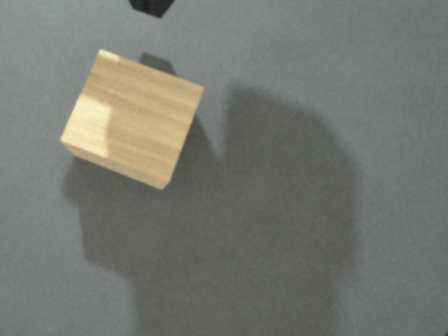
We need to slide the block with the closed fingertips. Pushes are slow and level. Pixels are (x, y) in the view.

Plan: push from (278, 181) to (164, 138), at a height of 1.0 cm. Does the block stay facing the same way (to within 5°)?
Yes
